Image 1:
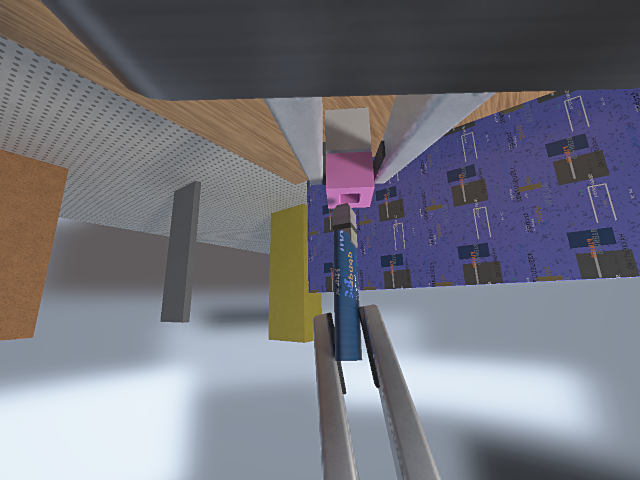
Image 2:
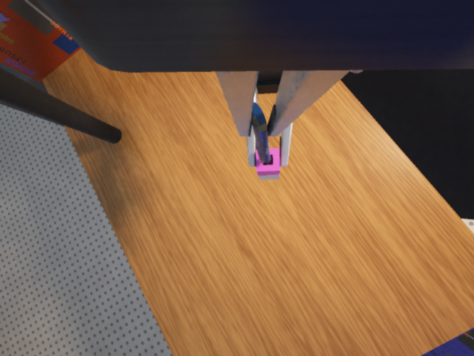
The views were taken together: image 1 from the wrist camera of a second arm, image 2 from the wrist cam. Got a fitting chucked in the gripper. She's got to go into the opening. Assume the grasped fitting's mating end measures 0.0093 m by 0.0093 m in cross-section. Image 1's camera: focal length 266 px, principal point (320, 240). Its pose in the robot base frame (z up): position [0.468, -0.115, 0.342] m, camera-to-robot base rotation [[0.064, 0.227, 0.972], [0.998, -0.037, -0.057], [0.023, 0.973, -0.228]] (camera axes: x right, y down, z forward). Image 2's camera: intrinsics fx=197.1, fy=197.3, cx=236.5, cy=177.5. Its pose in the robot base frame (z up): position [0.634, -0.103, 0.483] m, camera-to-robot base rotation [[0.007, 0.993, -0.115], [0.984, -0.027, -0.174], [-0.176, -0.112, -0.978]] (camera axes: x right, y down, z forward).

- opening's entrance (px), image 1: (349, 198)
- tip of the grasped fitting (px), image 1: (344, 206)
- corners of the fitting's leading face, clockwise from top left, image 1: (336, 205), (347, 202), (351, 208), (340, 210)
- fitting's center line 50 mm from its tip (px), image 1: (347, 308)
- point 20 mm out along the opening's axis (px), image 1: (351, 236)
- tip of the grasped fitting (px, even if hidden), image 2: (264, 158)
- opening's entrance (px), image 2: (267, 159)
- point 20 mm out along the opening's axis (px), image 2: (266, 153)
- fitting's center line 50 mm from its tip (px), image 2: (260, 132)
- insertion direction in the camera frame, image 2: [0.19, 0.19, 0.96]
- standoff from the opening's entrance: 4.3 mm
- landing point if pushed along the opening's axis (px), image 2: (264, 160)
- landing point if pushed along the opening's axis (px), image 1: (343, 198)

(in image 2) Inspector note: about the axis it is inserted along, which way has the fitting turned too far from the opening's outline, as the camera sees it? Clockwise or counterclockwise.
counterclockwise

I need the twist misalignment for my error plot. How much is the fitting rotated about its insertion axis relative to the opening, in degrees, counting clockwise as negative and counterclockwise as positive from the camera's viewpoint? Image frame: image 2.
19°

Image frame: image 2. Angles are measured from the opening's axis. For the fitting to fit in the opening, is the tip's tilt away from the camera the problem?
No

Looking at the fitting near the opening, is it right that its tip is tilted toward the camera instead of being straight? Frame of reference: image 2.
Yes

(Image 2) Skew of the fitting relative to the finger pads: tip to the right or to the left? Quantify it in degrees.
right, 10°

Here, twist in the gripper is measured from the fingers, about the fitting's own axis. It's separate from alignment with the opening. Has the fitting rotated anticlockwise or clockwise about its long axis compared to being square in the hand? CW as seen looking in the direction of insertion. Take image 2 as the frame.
anticlockwise

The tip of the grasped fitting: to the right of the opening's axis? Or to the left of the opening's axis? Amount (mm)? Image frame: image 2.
left, 2.9 mm

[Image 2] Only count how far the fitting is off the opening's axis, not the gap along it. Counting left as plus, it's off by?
2.9 mm

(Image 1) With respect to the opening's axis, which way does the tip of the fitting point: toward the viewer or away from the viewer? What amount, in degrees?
away, 6°

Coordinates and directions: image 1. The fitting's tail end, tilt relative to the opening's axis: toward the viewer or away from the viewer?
toward
